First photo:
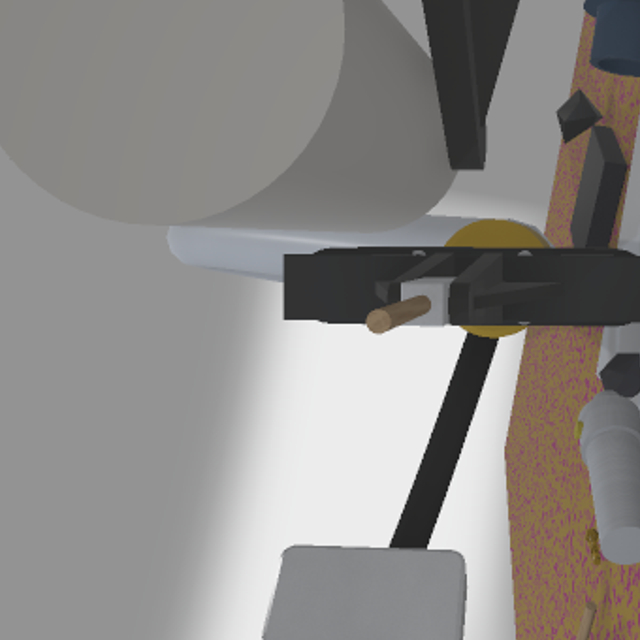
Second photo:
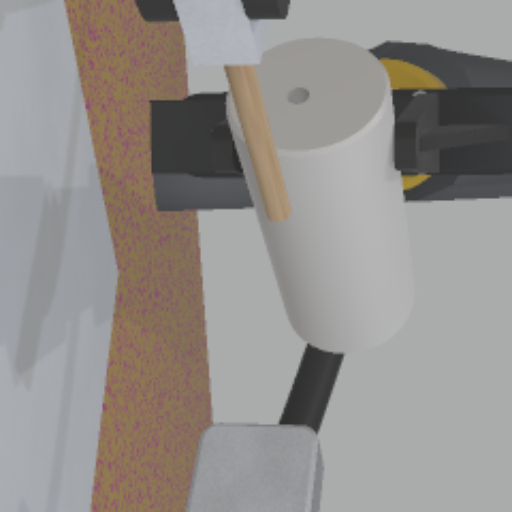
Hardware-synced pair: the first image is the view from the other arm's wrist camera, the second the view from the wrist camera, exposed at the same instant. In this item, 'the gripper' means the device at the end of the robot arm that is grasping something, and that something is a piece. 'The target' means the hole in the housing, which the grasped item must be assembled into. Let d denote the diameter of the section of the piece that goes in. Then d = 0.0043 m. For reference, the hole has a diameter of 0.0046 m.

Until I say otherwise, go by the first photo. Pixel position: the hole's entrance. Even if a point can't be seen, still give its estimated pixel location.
x=379, y=143

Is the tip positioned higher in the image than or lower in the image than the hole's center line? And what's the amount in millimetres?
Lower, 30.8 mm

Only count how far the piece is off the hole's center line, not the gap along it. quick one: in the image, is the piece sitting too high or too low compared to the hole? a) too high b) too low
b

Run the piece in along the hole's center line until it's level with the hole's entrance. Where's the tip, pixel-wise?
x=375, y=323

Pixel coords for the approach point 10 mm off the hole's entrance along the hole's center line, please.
x=392, y=149

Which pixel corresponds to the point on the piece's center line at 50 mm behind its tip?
x=429, y=301

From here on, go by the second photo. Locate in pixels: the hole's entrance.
x=297, y=95

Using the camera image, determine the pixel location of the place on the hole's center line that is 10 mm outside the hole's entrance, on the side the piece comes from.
x=290, y=59

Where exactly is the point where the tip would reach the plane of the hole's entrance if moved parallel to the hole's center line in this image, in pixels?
x=281, y=220

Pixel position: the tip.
x=279, y=212

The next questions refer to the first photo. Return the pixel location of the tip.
x=378, y=321
